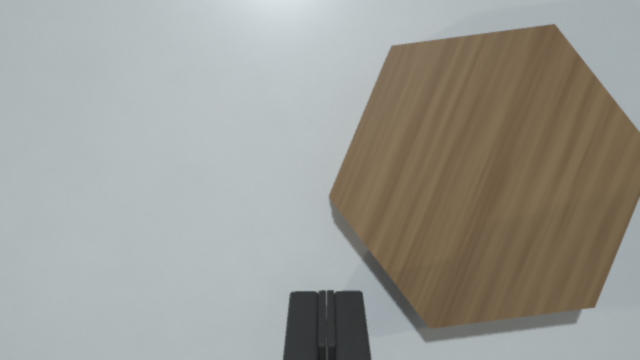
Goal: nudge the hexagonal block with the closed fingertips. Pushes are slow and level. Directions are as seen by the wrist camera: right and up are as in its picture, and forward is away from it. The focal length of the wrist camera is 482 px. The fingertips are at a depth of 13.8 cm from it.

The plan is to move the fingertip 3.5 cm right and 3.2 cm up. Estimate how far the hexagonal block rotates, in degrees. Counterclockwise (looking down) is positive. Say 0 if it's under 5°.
0

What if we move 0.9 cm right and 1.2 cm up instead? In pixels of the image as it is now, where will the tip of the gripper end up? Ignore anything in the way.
(358, 277)
